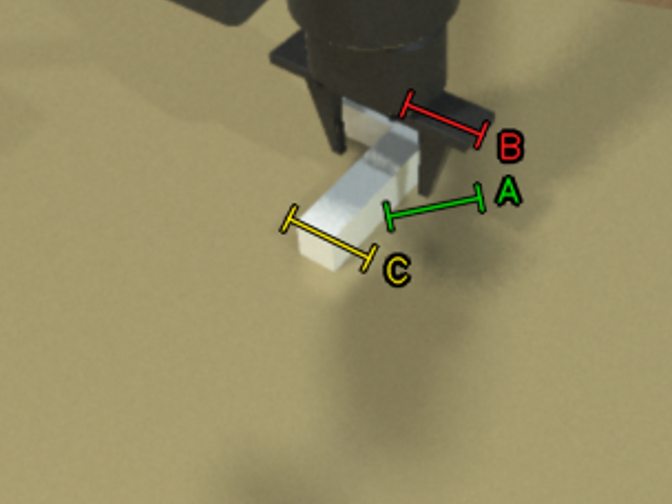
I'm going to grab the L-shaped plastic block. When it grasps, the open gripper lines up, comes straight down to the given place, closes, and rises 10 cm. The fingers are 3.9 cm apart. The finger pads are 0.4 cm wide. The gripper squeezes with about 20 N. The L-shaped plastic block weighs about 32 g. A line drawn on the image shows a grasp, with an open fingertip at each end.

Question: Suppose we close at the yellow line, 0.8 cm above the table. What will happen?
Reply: It's held firmly, and lifts cleanly.
